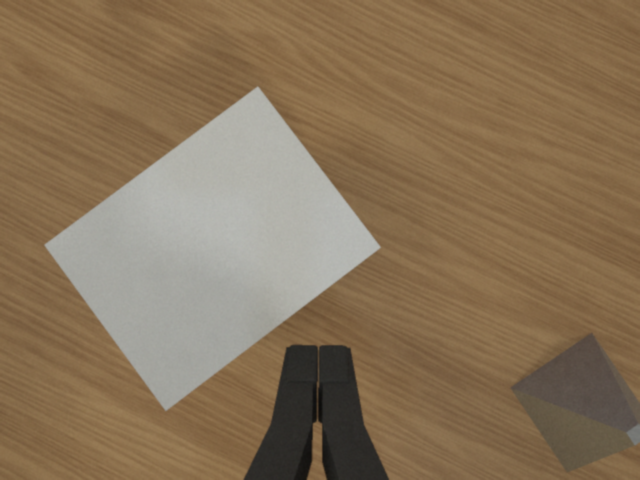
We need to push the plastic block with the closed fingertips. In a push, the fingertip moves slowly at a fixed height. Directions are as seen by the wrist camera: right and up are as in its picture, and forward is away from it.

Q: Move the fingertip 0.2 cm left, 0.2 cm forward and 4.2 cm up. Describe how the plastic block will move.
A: It slides, and turns counterclockwise by about 30° (seen from above).

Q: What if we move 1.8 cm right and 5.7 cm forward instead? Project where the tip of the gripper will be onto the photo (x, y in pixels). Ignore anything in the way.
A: (356, 327)

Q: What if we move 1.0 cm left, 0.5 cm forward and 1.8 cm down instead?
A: (289, 414)

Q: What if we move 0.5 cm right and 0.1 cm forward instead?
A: (332, 365)

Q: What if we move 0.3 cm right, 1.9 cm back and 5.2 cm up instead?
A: (329, 206)

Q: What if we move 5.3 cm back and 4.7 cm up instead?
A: (317, 220)
